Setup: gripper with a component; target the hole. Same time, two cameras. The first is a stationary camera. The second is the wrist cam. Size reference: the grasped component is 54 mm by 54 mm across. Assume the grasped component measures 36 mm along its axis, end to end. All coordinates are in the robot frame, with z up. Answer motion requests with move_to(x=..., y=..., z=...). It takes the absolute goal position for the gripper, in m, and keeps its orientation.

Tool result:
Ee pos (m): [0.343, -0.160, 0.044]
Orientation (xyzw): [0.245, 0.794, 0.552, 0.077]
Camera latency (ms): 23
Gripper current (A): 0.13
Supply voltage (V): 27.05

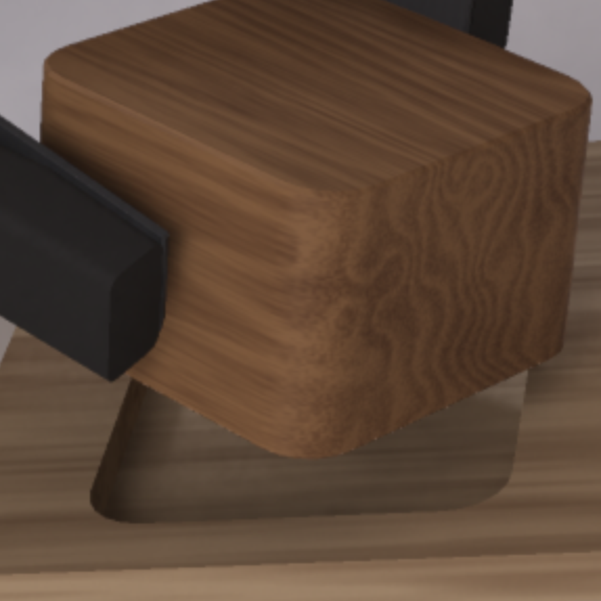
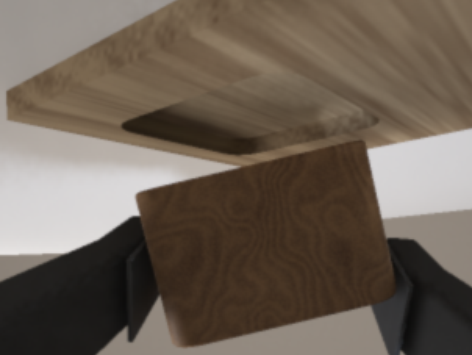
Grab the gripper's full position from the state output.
[0.343, -0.160, 0.044]
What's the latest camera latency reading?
23 ms
